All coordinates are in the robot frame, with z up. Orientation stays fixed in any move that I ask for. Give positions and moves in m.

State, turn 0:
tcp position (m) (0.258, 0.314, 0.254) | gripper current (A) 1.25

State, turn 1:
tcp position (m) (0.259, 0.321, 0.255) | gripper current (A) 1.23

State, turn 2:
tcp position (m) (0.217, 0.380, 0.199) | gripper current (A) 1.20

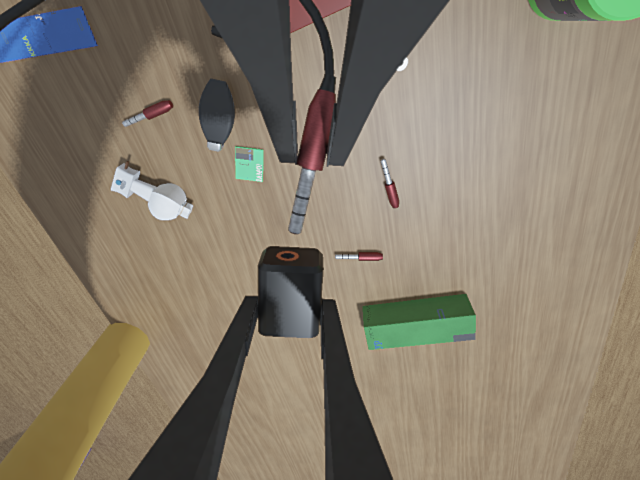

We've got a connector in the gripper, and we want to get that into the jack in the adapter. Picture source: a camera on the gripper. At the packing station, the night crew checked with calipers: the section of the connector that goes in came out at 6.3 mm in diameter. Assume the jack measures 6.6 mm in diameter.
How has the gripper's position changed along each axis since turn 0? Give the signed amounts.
(-0.041, 0.066, -0.055)
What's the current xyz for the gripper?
(0.217, 0.380, 0.199)
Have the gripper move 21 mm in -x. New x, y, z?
(0.196, 0.380, 0.199)
